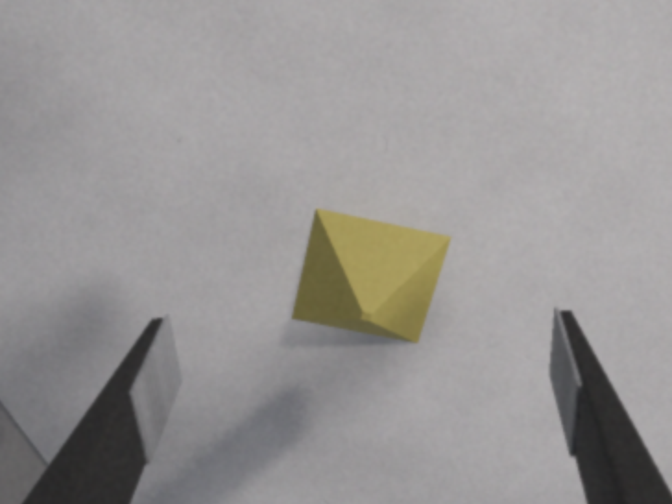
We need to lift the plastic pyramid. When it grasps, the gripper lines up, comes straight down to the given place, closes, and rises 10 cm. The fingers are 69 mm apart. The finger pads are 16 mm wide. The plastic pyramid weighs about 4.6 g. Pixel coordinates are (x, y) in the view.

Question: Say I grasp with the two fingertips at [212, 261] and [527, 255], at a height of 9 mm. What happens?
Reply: It slips out of the fingers as they lift.
